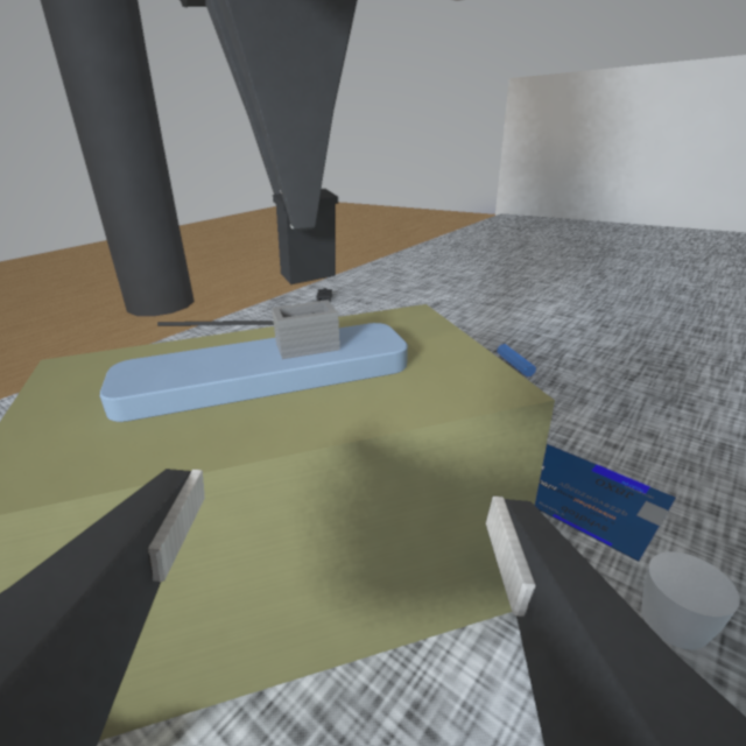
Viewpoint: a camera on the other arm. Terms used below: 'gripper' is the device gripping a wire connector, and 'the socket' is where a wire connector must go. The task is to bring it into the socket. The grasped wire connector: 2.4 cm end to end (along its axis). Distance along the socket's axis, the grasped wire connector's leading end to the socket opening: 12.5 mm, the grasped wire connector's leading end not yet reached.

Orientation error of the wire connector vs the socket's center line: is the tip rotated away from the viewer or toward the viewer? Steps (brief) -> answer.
Tip at x=307, y=275
10 mm back along its center line: x=307, y=244
If it were straight, that would be at x=305, y=243
The difference has a component of 1.2 px toward the viewer
At about 0.74 px/mm, that's 1.2 / 0.74 = 1.6 mm
Its back end leans asin(1.6 / 10) = 9° that way, so its tip points away from the viewer
So: away
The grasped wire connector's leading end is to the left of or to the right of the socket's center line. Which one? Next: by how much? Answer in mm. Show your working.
Tip at x=307, y=275, socket at x=304, y=310
Gap along the axis ≈ 12.5 mm
Pushed straight in, it lands at x=311, y=313
Its miss has a component of 6.7 px to the right
Scale that way ≈ 3.04 px/mm
Offset = 6.7 / 3.04 = 2.2 mm
So: right, 2.2 mm
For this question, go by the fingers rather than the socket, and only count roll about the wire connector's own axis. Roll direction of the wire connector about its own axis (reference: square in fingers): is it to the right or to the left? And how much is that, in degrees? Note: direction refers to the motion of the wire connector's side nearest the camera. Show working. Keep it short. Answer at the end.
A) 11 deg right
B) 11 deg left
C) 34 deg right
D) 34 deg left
Across its tip, its midline runs from x=285, y=279 to x=329, y=271
Square in the fingers, that would run from x=284, y=278 to x=331, y=273
So it's rolled about 11° to the right
So: A
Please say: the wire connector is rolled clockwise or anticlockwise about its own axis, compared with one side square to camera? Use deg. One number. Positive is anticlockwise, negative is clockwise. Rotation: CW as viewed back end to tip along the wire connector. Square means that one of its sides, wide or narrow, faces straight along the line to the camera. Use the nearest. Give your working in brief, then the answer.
Across its tip, its midline runs from x=285, y=279 to x=329, y=271
Square to the camera, that would run from x=283, y=275 to x=331, y=275
So it's rolled about 22° anticlockwise
So: 22
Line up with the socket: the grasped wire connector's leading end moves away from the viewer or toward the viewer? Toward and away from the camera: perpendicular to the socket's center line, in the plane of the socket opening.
away
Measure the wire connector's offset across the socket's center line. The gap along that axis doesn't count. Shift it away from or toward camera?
Away
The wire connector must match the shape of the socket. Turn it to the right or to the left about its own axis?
left
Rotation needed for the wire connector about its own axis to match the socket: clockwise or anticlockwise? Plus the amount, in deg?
clockwise, 11 deg
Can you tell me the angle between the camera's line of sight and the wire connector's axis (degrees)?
65 deg
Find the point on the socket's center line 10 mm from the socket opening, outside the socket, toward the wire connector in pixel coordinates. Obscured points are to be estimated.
x=301, y=280
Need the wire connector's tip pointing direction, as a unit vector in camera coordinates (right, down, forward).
[-0.02, 0.79, 0.61]
